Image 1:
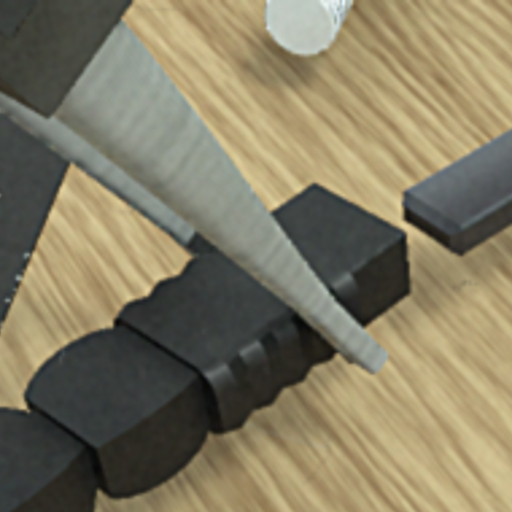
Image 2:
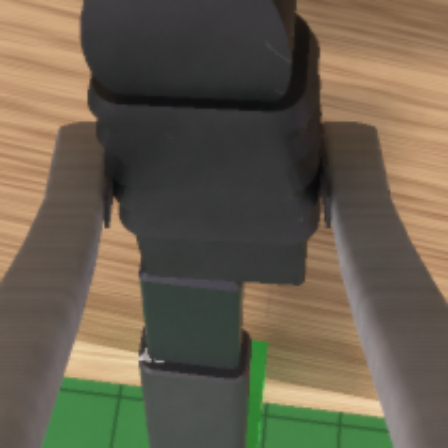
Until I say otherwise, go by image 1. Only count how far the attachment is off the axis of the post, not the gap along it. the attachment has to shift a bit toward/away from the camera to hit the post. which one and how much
toward, 3.5 mm
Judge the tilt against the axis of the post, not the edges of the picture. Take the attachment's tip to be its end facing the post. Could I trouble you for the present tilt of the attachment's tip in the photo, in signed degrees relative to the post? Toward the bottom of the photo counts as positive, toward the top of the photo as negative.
-4°
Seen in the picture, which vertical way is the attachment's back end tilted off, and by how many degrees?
Down, 4°
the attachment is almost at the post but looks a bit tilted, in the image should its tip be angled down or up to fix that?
its tip should be angled down.
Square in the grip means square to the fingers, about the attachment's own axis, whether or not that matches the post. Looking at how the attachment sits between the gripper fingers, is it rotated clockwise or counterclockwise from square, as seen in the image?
Clockwise
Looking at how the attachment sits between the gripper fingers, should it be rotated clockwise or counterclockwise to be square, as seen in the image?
Counterclockwise
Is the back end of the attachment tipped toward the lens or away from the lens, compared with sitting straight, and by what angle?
Toward the lens, 2°
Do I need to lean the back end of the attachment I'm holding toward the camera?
No.
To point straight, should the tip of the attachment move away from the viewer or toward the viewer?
toward
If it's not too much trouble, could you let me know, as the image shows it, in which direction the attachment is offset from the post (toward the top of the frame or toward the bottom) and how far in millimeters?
Toward the top of the frame, 3.8 mm
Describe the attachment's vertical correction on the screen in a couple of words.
Move it down
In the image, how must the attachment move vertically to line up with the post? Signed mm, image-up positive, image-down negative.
-3.8 mm
